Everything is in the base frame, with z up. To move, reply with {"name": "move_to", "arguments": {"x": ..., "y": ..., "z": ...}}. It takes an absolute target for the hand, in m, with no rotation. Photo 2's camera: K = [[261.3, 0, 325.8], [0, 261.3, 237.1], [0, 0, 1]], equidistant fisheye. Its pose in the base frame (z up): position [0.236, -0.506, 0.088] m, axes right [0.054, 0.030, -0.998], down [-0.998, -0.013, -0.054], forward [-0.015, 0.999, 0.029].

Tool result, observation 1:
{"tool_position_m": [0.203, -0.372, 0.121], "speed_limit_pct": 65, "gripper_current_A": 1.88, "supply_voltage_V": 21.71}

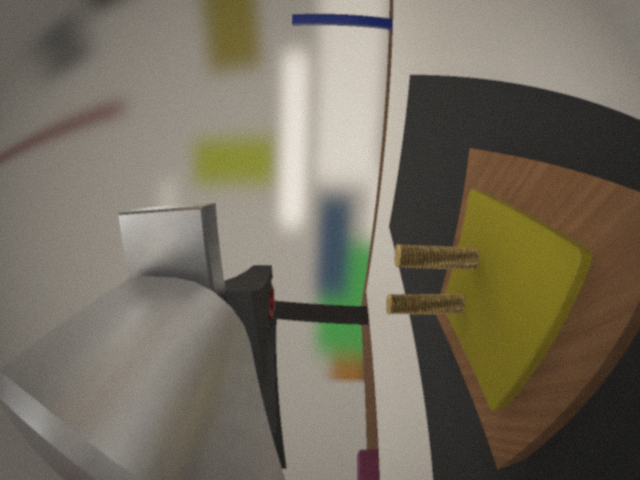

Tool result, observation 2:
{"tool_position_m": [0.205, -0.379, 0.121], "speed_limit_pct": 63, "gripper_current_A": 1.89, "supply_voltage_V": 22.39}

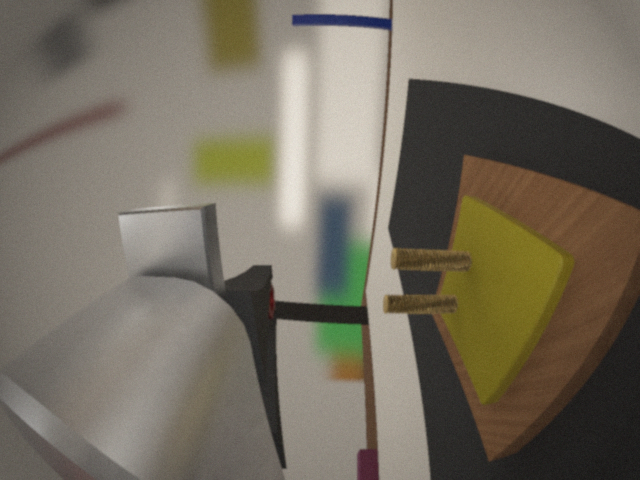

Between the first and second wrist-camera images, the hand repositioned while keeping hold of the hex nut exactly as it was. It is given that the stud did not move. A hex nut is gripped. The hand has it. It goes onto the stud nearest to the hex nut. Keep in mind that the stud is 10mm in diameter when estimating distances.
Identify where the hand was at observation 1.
[0.203, -0.372, 0.121]

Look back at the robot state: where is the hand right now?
[0.205, -0.379, 0.121]
